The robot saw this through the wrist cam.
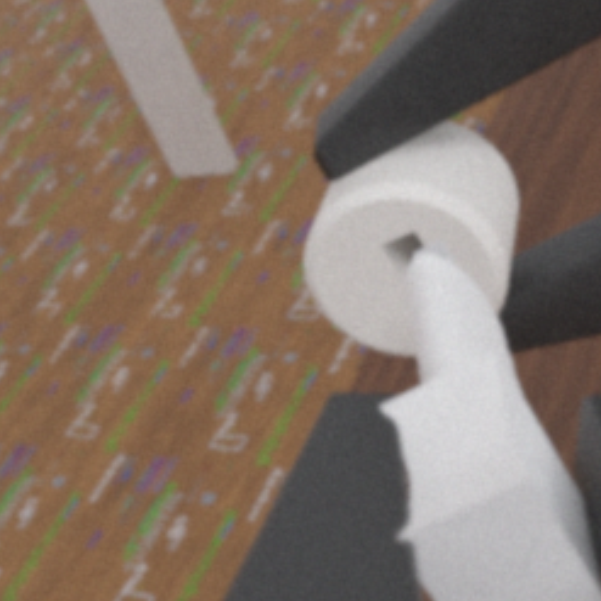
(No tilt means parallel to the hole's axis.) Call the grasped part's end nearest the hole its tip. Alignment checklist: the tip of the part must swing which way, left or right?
right

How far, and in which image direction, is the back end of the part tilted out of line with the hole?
11° to the right

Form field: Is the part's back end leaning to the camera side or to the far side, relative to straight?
The back end leans 9° to the camera side.

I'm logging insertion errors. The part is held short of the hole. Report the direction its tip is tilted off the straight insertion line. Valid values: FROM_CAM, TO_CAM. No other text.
FROM_CAM

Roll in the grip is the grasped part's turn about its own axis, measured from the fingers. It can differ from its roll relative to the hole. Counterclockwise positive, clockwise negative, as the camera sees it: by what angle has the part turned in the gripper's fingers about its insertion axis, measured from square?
31°

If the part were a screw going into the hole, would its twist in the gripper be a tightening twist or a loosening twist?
It would be a loosening twist of 31 degrees.

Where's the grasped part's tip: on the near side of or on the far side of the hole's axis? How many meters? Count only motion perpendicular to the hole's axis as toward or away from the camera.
near side, 0.0080 m

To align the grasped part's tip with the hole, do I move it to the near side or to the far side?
far side

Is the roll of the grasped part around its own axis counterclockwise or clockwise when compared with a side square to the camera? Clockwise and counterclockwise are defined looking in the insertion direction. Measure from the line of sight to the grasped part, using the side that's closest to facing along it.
counterclockwise

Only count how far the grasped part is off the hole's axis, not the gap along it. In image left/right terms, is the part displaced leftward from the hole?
No

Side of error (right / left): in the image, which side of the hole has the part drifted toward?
Right

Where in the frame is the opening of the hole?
(418, 272)

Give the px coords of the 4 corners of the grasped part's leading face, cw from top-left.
(414, 253), (441, 239), (477, 301), (451, 314)

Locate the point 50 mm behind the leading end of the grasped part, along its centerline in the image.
(505, 526)

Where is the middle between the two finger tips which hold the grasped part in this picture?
(485, 441)

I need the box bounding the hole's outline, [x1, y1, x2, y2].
[380, 230, 456, 311]

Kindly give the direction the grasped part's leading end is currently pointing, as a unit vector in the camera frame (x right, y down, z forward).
[0.03, -0.42, 0.91]

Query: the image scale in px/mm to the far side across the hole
6.3

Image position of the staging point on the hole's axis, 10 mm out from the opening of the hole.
(408, 312)

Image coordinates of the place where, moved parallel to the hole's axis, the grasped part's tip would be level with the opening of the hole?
(457, 228)
